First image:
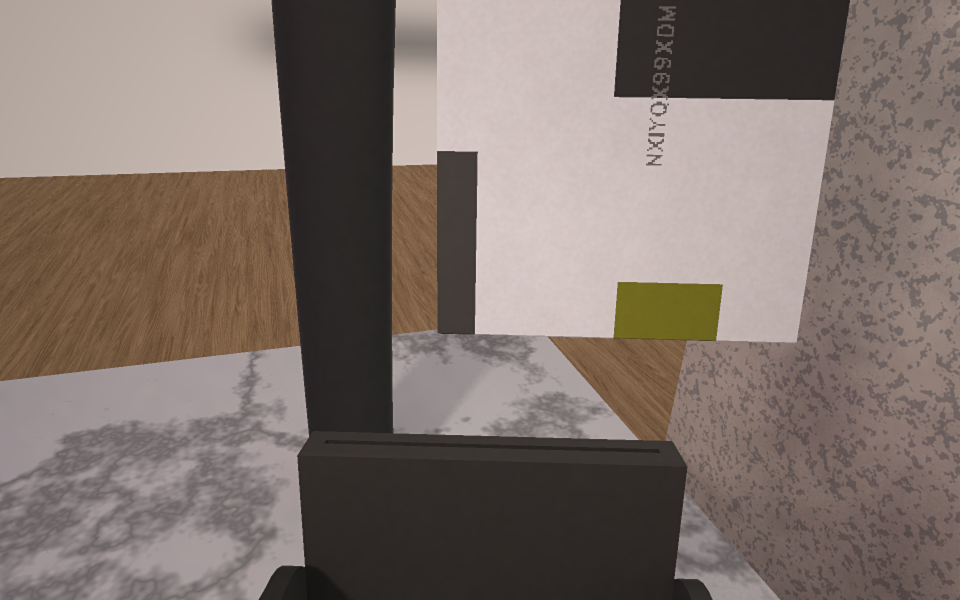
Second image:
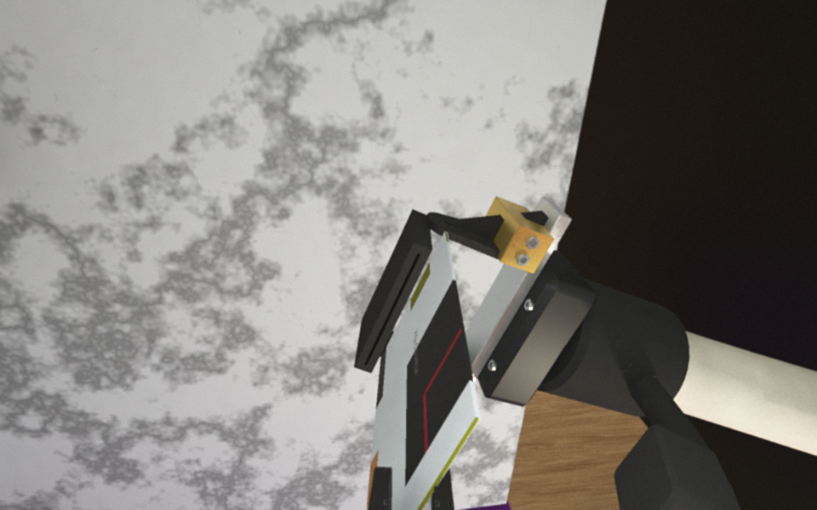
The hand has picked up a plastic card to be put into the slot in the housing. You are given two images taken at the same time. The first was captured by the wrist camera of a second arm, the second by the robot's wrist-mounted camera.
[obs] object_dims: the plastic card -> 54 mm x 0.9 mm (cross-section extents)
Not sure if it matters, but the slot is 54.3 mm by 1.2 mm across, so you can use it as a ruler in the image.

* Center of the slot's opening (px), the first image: (491, 446)
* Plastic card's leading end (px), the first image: (614, 337)
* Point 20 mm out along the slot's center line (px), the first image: (493, 328)
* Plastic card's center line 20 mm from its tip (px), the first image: (624, 205)
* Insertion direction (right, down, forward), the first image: [-0.02, 0.97, 0.26]
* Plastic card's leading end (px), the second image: (412, 298)
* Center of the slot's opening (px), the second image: (391, 312)
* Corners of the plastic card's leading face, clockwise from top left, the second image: (443, 234), (445, 235), (384, 356), (381, 355)
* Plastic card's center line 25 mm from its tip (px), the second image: (412, 339)
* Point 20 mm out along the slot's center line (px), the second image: (389, 341)
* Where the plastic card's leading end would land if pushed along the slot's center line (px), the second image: (411, 273)
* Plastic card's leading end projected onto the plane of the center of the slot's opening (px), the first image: (605, 451)
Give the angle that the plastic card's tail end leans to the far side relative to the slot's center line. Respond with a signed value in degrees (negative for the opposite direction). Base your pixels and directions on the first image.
0
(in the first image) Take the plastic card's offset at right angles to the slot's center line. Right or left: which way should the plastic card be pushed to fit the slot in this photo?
It should be pushed to the left.
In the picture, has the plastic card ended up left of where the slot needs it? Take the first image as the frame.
No
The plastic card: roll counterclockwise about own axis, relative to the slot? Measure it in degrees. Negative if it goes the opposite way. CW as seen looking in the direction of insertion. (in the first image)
0
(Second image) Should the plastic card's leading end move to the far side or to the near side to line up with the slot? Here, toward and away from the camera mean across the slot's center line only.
Far side
